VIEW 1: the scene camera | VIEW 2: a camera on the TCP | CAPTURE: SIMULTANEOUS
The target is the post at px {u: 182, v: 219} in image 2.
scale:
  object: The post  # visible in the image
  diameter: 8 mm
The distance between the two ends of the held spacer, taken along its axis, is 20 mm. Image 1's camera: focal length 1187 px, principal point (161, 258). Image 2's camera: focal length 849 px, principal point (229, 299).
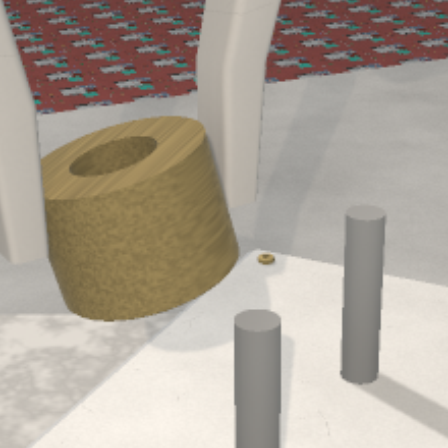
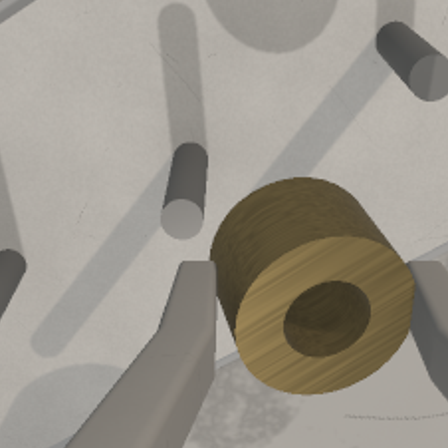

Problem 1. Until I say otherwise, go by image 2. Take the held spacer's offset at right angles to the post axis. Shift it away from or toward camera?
Toward
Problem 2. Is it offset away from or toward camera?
Away
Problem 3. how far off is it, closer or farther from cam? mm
farther, 1.3 mm
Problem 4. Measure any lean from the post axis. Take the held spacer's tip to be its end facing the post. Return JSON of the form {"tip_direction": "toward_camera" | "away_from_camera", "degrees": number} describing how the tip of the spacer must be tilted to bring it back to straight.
{"tip_direction": "away_from_camera", "degrees": 7}
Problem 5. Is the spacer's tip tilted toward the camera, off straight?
Yes.
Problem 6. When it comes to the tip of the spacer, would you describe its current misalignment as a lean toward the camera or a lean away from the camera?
Toward
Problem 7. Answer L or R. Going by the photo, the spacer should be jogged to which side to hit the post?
L
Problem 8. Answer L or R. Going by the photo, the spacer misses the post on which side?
R
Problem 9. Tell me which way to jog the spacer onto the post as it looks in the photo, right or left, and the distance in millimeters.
Left, 19.2 millimeters
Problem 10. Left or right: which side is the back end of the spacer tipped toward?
Right
